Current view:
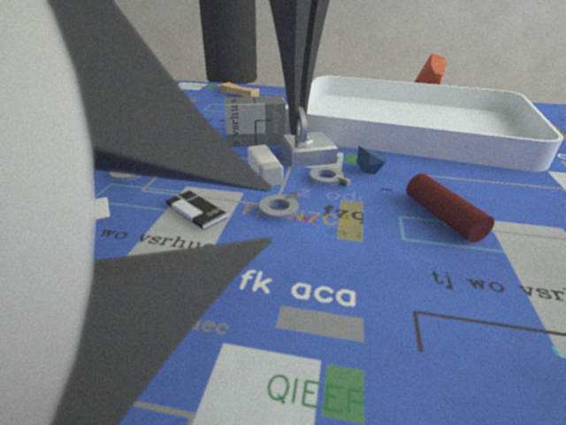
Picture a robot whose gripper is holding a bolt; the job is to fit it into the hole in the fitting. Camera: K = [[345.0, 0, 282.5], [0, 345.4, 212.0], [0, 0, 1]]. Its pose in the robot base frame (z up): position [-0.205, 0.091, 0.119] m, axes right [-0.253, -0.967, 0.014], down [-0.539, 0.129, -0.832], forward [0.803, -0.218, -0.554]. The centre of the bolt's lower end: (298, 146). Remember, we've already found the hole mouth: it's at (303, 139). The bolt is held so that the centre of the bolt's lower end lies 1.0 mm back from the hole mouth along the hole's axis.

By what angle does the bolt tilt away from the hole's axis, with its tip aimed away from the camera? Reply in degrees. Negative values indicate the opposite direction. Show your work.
If it were straight, the bolt would be seen about 67° from end-on
It's seen about 53° from end-on
Its rear end leans 67 - 53 = 14° closer to the camera, so its tip points farther from the camera
So: 14

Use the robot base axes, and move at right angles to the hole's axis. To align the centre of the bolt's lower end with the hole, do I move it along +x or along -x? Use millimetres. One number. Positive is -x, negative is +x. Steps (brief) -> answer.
Move right ≈ 4.2 mm, along [-0.31, -0.95, 0.00]
Move farther from the camera ≈ 16.2 mm, along [0.95, -0.31, 0.00]
x: 4.2 × -0.31 + 16.2 × 0.95 = 14.1 mm
So: -14.1

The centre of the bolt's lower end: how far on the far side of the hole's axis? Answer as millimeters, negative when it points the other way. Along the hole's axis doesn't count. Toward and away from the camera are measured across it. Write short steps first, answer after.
Tip at (298, 146), hole at (303, 139)
Gap along the axis ≈ 1.0 mm
Pushed straight in, it lands at (298, 147)
Its miss has a component of 8.2 px closer to the camera
Scale that way ≈ 0.51 px/mm
Offset = 8.2 / 0.51 = 16.1 mm
So: -16.1

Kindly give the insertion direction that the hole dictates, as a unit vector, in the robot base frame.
[0.00, 0.00, -1.00]

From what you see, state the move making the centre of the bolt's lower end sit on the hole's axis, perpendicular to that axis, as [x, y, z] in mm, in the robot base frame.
[14.1, -9.0, 0.0]

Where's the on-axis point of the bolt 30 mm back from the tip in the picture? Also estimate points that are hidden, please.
(301, 110)

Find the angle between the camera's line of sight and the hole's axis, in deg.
68 degrees

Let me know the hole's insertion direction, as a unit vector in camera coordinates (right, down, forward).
[-0.01, 0.83, 0.55]

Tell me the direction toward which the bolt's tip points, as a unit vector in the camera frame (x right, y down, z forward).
[-0.03, 0.66, 0.75]

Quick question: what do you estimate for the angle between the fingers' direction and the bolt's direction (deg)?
21 degrees

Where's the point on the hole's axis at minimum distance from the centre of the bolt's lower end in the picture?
(304, 138)

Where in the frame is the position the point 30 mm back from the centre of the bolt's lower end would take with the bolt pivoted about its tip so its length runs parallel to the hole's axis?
(299, 105)
